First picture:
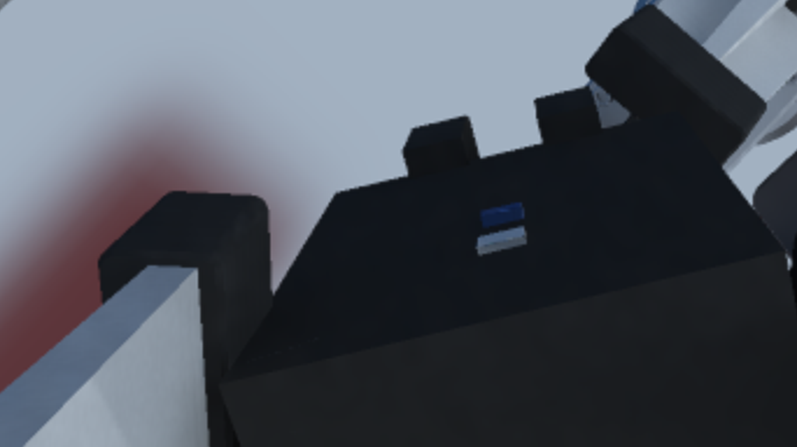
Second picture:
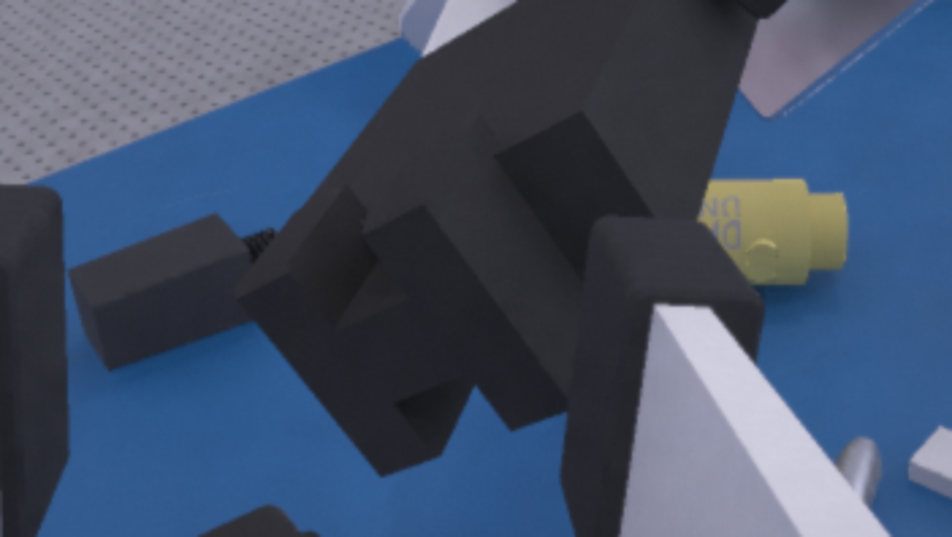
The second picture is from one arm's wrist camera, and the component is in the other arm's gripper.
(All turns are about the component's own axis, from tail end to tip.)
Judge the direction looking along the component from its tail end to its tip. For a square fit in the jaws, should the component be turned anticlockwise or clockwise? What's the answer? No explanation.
Clockwise
